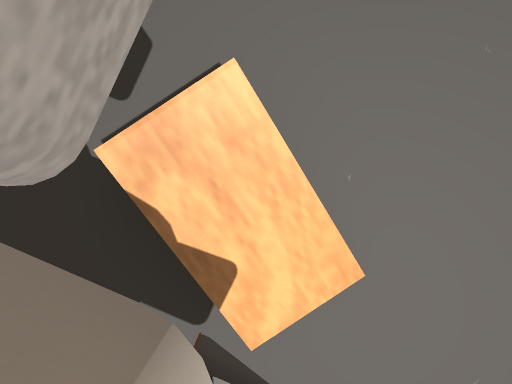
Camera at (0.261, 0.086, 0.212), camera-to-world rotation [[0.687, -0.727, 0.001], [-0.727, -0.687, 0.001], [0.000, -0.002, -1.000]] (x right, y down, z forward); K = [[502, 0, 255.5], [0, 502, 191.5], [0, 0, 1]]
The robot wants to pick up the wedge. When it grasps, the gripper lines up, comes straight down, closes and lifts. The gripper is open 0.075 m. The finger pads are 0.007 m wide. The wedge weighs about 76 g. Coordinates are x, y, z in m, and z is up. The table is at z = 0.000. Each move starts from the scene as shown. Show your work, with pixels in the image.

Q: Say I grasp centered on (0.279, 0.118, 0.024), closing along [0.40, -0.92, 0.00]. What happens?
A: Open fingertips: (130, 66) and (318, 134)
Their height above the table: 0.024 m
Way in: clear.
The fingers overlap it by 0.018 m from their tips.
They meet a corner or a slope.
That's too steep for friction to hold.
Answer: It slips out as the fingers close.

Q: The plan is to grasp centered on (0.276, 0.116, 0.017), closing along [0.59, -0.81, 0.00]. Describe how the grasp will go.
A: Open fingertips: (130, 101) and (321, 126)
Their height above the table: 0.017 m
Way in: clear.
The fingers overlap it by 0.025 m from their tips.
They meet a corner or a slope.
That's too steep for friction to hold.
Answer: It slips out as the fingers close.
